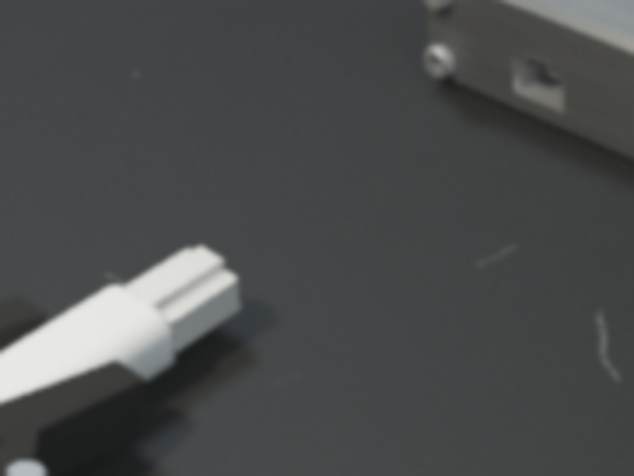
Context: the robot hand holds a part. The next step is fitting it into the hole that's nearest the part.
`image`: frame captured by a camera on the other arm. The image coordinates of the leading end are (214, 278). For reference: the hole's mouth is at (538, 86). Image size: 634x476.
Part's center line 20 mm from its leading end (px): (118, 340)
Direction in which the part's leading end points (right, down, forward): [0.58, -0.44, 0.68]
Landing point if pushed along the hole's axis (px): (538, 90)
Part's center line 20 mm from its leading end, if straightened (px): (115, 336)
